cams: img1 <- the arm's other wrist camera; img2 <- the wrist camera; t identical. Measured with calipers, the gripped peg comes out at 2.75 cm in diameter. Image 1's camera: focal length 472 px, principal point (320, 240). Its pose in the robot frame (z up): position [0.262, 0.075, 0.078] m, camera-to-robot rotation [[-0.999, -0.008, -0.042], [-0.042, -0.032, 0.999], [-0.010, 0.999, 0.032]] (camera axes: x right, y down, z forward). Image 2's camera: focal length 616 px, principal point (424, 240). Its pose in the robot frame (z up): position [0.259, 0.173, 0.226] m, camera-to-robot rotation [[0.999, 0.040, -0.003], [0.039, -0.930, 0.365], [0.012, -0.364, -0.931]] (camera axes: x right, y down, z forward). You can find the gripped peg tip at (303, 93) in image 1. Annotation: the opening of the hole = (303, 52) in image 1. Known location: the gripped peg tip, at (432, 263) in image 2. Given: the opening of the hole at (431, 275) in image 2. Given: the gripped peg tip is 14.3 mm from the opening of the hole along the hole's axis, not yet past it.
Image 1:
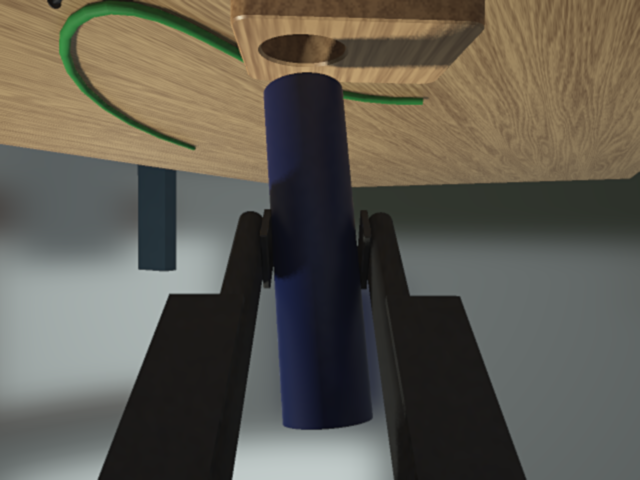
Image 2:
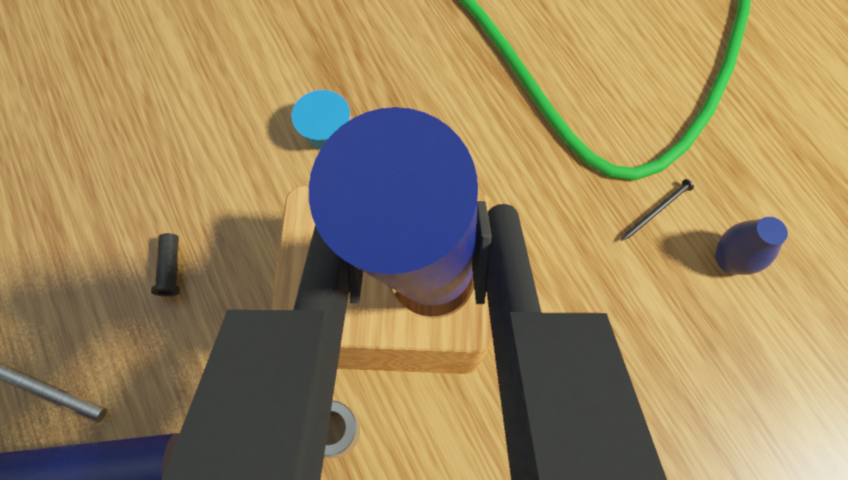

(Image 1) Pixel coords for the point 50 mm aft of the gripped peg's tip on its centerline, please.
(313, 234)
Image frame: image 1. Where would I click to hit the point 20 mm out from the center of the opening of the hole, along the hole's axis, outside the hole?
(302, 110)
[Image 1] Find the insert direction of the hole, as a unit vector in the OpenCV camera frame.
[0.01, -1.00, -0.03]
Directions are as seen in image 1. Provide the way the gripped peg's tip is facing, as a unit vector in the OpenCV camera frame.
[-0.08, -0.98, 0.19]
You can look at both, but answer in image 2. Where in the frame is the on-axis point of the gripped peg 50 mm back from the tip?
(420, 241)
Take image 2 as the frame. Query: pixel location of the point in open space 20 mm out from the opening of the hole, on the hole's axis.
(433, 256)
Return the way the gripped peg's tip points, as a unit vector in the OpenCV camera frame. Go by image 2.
[0.07, 0.15, 0.99]
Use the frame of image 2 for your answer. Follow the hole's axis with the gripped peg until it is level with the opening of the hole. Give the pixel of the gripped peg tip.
(431, 277)
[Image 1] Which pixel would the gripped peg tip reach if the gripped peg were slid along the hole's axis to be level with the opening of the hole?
(303, 51)
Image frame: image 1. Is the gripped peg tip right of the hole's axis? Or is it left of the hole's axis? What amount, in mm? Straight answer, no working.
Right, 0.1 mm
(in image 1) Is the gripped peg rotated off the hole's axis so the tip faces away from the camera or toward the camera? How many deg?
Away, 12.9°
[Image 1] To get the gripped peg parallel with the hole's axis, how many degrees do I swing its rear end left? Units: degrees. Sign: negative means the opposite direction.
+4.4
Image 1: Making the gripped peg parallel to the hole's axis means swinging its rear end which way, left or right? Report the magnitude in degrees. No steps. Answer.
Left, 4.4°
